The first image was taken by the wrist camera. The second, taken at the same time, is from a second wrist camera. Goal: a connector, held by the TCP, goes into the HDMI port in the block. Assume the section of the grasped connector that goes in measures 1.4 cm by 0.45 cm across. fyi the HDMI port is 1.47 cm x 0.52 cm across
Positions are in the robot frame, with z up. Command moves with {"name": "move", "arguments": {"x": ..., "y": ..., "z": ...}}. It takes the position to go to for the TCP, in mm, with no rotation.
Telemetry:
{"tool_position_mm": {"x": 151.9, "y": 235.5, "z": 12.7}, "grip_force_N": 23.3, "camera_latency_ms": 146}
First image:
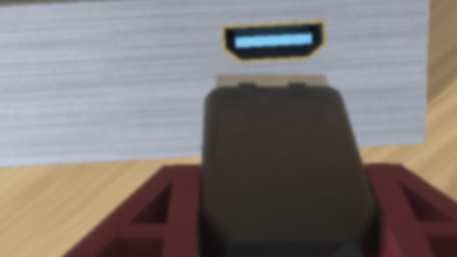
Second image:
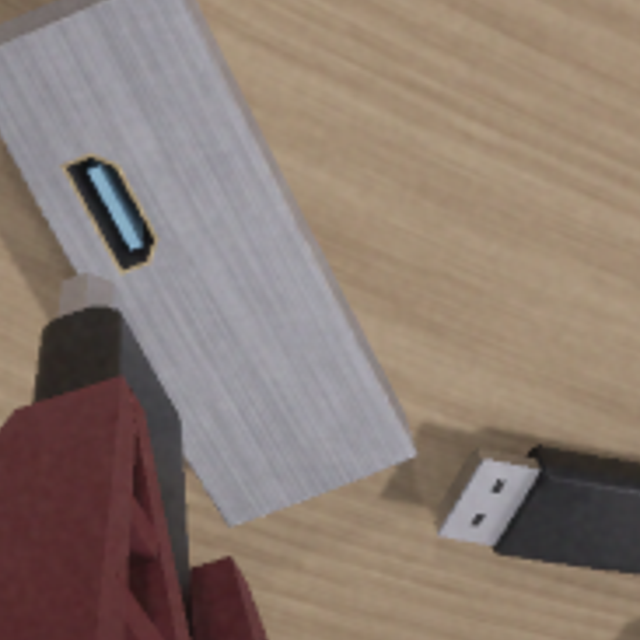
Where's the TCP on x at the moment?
151.9 mm

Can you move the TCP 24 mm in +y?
{"name": "move", "arguments": {"x": 151.9, "y": 259.5, "z": 12.7}}
